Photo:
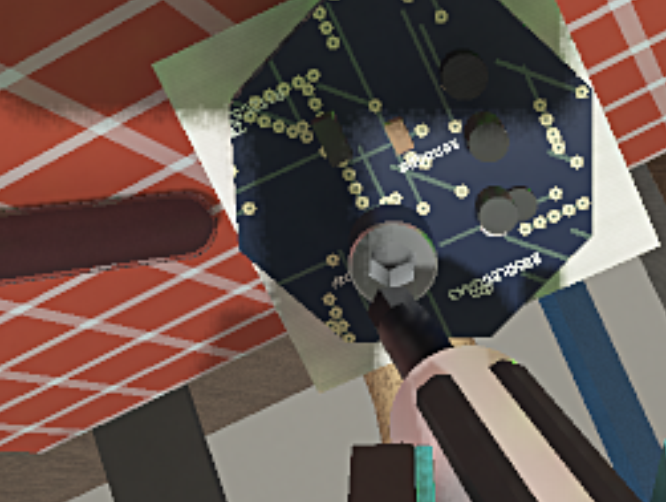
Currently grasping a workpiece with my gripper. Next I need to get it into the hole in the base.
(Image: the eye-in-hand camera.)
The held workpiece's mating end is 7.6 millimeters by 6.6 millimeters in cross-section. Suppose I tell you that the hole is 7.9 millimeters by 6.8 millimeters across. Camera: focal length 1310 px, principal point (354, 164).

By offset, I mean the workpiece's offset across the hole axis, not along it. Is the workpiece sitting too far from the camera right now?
Yes
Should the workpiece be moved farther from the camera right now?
No
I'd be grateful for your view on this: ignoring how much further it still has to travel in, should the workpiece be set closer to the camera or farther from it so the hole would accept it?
closer
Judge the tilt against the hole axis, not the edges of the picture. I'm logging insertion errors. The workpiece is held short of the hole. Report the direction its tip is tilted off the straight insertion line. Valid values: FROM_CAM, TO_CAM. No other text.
FROM_CAM
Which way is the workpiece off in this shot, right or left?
It's off to the left.
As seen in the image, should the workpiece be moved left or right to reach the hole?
Right
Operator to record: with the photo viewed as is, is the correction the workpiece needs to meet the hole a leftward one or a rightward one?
Rightward
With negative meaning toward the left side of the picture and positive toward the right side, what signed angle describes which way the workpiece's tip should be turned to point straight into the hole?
+9°
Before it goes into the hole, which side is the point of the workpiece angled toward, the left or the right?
It's angled toward the left.
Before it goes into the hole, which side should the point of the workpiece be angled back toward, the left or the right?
It should be angled back toward the right.
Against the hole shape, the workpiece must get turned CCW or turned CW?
CCW
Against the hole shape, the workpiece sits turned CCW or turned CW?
CW
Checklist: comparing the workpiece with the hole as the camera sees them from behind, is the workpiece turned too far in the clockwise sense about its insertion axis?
Yes
